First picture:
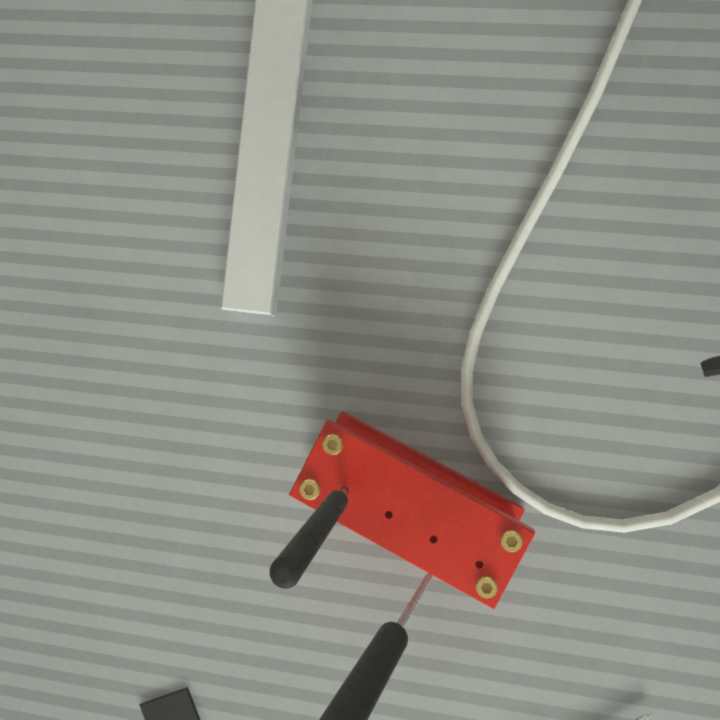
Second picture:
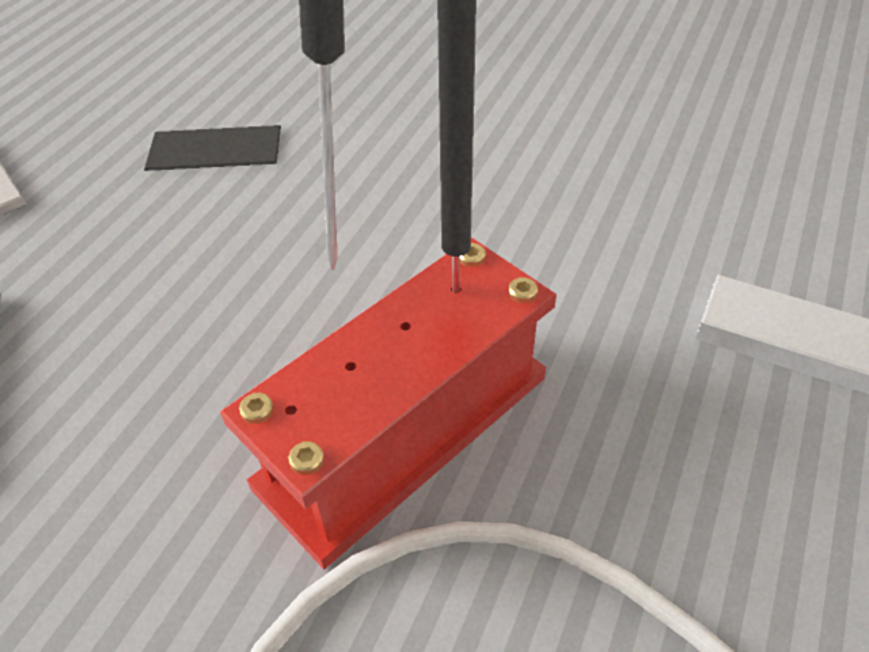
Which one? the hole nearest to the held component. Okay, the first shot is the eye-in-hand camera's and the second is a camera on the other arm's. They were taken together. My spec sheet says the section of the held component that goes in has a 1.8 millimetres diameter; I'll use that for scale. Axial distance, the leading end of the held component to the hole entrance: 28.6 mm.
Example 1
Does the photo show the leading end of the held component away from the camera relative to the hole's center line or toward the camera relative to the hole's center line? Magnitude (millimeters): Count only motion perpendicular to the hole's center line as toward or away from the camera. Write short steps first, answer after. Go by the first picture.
The first picture: leading end at [431, 573], hole at [433, 539]
The second picture: leading end at [333, 270], hole at [350, 366]
Let g be the gap along the axis, d the offset away from the first picture's camera, and s the offset to the right in the first picture
s ≈ 0.0 mm
In the first picture it looks 8.6 mm out along the axis: 0.29 g + 0.96 d = 8.6
In the second picture it looks 18.0 mm out along the axis: 0.62 g + 0.44 d - 0.65 s = 18.0
Solving: g = 28.9 mm, d = 0.2 mm
Answer: 0.2 mm away

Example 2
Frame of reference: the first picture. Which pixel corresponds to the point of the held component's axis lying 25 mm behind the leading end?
[410, 608]

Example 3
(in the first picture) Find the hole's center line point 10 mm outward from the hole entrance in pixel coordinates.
[432, 549]

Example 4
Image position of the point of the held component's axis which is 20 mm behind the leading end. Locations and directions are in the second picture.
[328, 174]

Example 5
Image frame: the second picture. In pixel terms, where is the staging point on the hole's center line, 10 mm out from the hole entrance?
[345, 336]

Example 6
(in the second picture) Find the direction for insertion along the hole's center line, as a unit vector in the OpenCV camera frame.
[0.02, 0.66, 0.75]

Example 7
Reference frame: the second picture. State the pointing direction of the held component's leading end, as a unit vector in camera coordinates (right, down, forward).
[-0.05, 0.77, 0.64]

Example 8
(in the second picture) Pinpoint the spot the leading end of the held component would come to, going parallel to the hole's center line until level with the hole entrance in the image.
[348, 365]

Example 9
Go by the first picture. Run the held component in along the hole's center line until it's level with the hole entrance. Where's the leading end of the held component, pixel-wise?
[433, 540]
